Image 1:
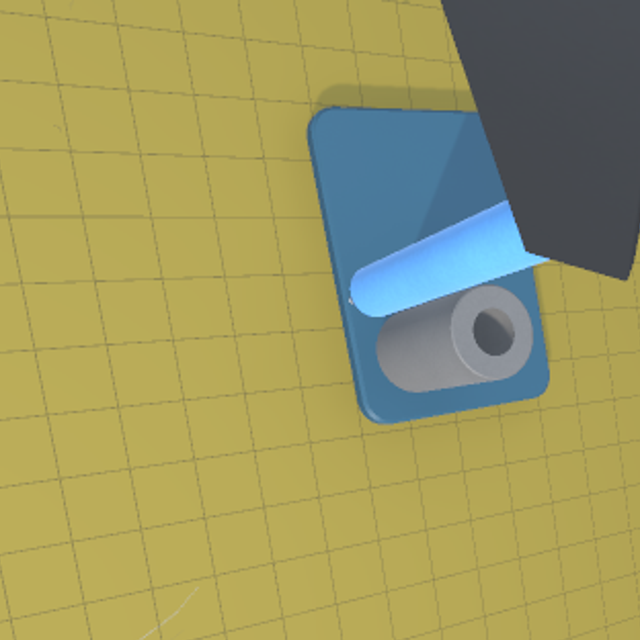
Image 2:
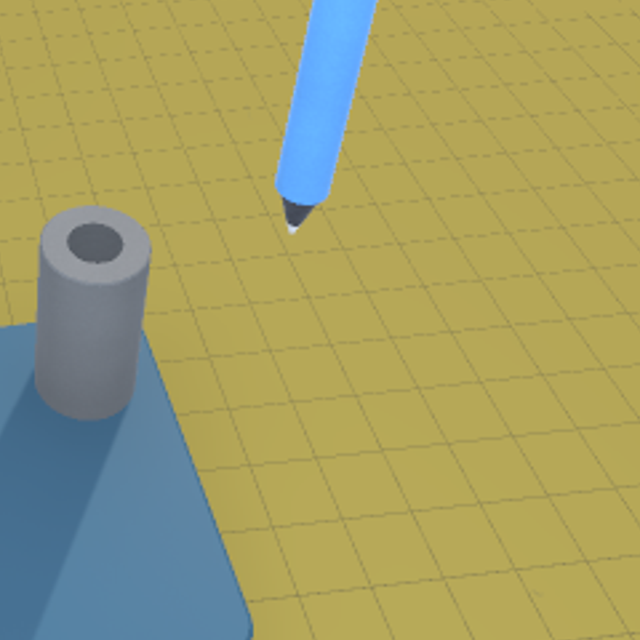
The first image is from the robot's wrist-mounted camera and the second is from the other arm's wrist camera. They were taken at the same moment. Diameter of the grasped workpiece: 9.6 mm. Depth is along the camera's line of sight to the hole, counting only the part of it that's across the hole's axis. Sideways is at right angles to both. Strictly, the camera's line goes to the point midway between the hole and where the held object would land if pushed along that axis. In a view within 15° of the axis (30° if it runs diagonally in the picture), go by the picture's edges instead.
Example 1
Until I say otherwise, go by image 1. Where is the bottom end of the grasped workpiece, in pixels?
(351, 300)
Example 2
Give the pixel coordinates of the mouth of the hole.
(494, 332)
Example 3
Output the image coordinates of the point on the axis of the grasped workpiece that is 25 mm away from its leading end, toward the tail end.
(404, 279)
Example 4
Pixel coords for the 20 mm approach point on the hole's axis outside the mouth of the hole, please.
(542, 320)
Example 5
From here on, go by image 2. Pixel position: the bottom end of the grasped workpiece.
(291, 232)
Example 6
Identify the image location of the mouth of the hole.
(95, 242)
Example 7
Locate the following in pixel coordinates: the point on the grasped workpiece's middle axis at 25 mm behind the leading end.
(315, 129)
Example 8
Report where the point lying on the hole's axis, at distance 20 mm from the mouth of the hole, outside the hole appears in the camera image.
(101, 165)
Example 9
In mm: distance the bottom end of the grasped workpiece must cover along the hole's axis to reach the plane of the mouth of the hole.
6.0 mm
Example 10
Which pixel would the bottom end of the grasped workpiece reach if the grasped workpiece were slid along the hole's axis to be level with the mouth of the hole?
(286, 254)
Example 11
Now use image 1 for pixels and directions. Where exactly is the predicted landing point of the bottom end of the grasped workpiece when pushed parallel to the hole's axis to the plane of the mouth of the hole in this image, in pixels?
(340, 305)
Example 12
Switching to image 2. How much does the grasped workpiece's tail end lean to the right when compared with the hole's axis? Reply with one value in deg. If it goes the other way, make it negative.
0.4
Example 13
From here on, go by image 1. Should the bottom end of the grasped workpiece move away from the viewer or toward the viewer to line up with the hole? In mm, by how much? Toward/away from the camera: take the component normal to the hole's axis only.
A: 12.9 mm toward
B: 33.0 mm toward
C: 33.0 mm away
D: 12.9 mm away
C
